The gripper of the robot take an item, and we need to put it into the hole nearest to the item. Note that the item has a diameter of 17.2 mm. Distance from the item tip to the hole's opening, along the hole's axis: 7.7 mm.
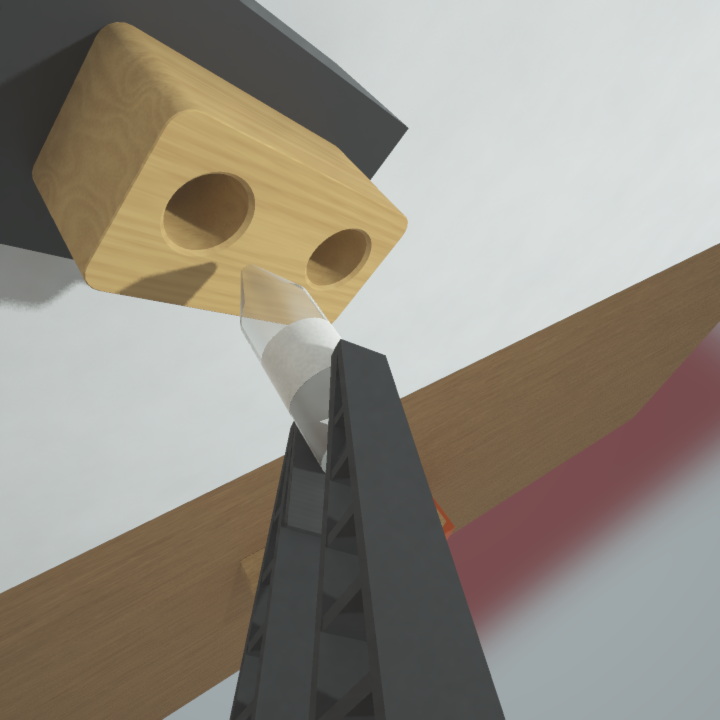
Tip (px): [249, 271]
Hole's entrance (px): [209, 216]
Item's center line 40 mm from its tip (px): [326, 391]
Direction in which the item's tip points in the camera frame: [-0.50, -0.68, 0.54]
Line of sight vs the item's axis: 45°
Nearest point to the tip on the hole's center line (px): [224, 237]
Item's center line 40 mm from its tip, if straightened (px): [337, 393]
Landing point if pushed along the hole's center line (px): [234, 251]
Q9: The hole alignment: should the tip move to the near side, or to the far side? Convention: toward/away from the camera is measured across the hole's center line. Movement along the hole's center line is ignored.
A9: Near side
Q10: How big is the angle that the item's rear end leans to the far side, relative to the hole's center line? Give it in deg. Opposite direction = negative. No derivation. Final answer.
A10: -5
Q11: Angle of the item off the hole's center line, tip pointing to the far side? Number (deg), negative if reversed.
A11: 5
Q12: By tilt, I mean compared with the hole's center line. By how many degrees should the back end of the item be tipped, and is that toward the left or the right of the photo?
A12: 2°, toward the right.
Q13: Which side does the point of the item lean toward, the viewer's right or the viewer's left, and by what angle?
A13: The viewer's right, 2°
